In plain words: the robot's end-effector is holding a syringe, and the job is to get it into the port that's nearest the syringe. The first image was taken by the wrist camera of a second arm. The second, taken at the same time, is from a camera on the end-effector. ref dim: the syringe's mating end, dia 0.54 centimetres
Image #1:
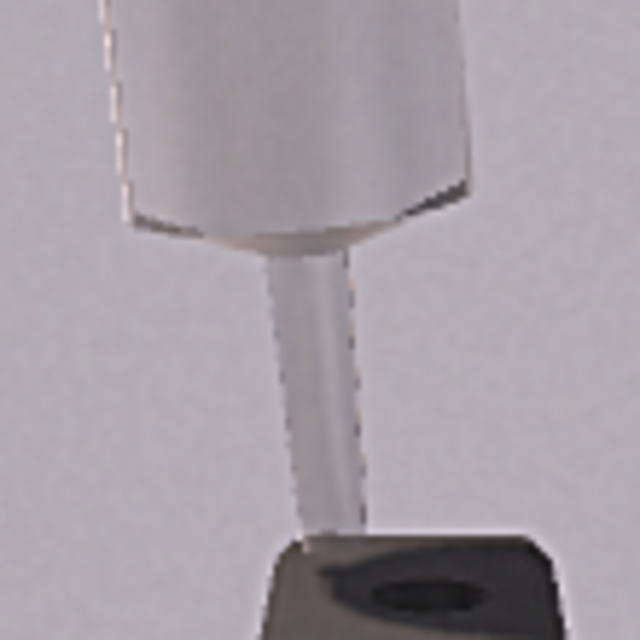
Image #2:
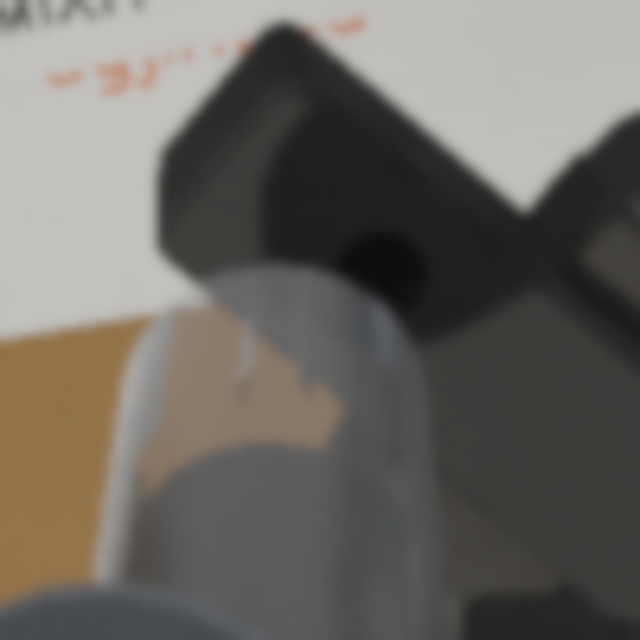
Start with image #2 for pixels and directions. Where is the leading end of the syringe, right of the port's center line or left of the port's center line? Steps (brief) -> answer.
Tip at (278, 296), port at (381, 276)
Gap along the axis ≈ 1.8 mm
Pushed straight in, it lands at (277, 290)
Its miss has a component of 104.5 px left
Scale that way ≈ 12.54 px/mm
Offset = 104.5 / 12.54 = 8.3 mm
Answer: Left

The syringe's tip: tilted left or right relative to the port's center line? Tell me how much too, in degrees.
Right, 3°

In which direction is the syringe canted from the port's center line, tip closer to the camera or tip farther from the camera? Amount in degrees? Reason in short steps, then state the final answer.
Tip at (278, 296)
50 mm back along its center line: (269, 582)
If it were straight, that would be at (302, 517)
The difference has a component of 59.0 px farther from the camera
At about 14.86 px/mm, that's 59.0 / 14.86 = 4.0 mm
Its rear end leans asin(4.0 / 50) = 5° that way, so its tip points closer to the camera
Answer: Closer, 5°
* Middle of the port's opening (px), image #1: (429, 595)
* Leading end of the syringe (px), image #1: (335, 544)
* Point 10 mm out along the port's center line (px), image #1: (431, 440)
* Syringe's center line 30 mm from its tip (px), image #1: (289, 81)
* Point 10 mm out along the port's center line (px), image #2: (389, 312)
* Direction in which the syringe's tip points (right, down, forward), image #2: [0.03, -0.39, 0.92]
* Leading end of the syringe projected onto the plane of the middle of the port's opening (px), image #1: (335, 571)
